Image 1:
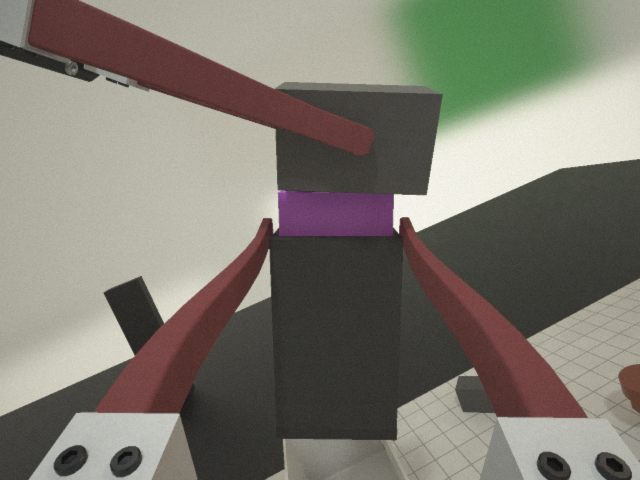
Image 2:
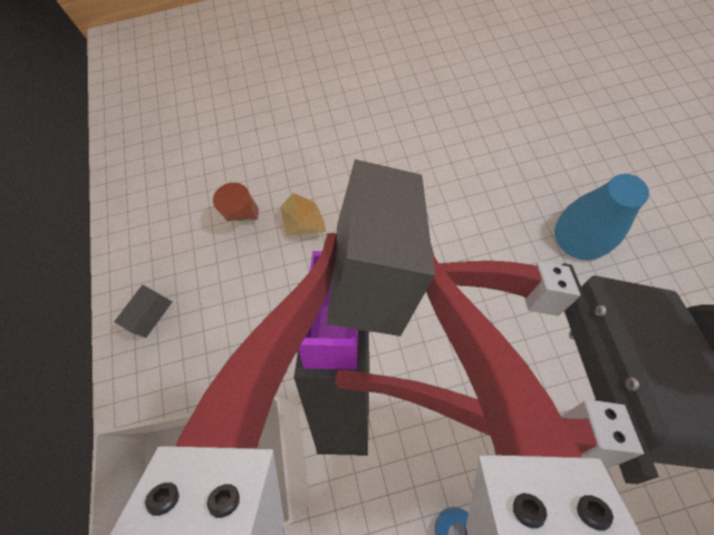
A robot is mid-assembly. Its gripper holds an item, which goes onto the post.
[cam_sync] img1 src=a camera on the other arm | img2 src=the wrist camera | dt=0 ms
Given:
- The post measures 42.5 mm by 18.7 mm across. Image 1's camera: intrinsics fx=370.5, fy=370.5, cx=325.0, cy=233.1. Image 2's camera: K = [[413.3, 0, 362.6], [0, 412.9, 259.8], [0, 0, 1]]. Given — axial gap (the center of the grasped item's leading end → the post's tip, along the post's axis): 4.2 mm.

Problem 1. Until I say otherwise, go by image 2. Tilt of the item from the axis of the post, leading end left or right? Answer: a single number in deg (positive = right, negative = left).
-15
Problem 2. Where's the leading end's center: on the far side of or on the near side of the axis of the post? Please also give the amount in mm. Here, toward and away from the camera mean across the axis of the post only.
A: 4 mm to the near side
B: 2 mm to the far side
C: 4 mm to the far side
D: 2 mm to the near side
C
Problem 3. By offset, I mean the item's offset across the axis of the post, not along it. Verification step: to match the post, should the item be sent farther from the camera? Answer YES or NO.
NO
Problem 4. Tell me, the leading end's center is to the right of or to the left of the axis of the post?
right
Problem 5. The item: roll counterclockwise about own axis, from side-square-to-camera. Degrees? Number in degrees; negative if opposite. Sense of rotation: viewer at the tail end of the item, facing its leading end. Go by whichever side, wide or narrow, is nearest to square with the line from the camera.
+14
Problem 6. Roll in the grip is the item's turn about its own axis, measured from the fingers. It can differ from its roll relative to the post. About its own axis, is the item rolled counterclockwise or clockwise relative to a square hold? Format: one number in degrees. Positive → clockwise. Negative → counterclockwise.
0
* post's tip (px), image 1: [335, 190]
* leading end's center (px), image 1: [350, 181]
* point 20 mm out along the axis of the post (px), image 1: [335, 137]
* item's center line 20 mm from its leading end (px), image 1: [354, 123]
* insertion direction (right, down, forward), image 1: [0.01, 0.98, 0.20]
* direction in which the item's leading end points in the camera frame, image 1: [-0.03, 0.89, 0.45]
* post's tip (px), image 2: [331, 293]
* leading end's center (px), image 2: [365, 275]
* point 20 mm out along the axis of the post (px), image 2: [326, 256]
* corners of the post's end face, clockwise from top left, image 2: [312, 250], [359, 251], [354, 345], [297, 344]
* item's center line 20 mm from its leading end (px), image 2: [380, 235]
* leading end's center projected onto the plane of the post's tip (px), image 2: [365, 282]
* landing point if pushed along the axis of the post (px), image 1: [350, 193]
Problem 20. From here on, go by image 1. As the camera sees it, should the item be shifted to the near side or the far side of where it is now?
the far side
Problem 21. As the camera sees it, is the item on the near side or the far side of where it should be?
the near side
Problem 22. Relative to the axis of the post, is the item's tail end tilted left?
no
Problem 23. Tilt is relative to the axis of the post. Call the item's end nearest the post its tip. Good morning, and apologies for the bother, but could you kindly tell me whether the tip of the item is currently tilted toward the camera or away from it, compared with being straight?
Away
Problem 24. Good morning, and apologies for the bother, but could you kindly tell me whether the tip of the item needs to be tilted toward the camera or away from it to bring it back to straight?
Toward
